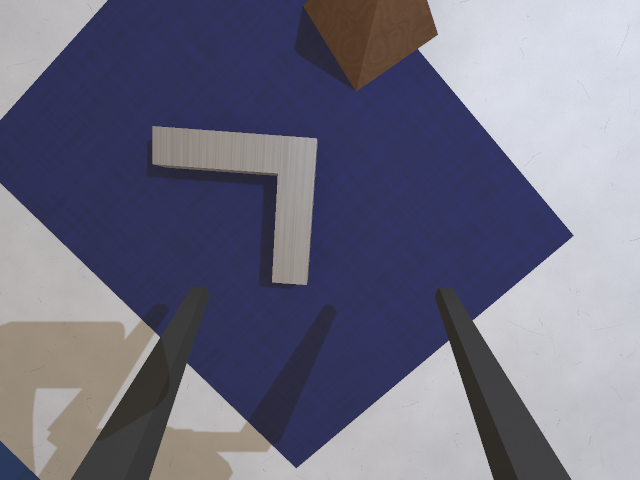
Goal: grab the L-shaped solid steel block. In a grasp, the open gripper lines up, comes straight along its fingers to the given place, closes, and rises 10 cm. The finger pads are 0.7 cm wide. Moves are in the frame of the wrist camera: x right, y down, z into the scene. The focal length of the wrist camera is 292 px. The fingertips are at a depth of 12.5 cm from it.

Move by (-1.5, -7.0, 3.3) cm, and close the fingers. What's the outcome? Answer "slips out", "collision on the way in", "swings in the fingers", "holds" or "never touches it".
never touches it

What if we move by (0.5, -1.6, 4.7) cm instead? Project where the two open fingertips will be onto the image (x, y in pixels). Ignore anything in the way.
(246, 248) and (412, 249)

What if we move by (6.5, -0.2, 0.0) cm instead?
(357, 286) and (587, 287)

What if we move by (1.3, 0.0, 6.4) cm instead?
(266, 273) and (417, 274)

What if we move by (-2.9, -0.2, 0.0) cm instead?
(139, 285) and (367, 286)

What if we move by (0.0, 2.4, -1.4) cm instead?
(193, 359) and (452, 361)

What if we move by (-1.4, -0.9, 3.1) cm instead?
(204, 264) and (387, 265)

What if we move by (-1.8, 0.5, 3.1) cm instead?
(196, 288) and (379, 289)
